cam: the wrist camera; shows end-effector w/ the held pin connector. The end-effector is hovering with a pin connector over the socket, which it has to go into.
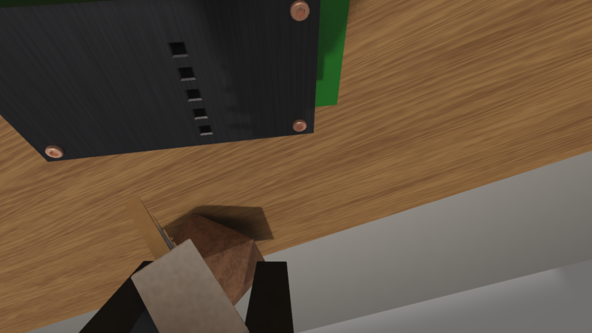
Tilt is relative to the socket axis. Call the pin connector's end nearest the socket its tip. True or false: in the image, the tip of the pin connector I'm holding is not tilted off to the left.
False

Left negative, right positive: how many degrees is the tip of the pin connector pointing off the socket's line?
-30.8°

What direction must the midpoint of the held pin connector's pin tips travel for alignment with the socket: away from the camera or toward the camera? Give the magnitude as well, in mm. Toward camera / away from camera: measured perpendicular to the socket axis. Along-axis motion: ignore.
2.0 mm away
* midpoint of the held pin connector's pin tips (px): (160, 234)
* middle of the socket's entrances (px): (193, 95)
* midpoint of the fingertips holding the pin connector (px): (218, 300)
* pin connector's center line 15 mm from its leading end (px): (196, 293)
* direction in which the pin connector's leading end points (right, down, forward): [-0.62, -0.68, 0.39]
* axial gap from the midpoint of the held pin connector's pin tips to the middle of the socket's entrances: 48.0 mm
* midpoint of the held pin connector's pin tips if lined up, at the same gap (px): (181, 238)
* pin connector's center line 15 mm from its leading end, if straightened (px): (151, 309)
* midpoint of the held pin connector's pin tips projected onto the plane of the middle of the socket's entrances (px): (178, 87)
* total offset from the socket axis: 4.8 mm
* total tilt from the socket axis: 31.1 degrees
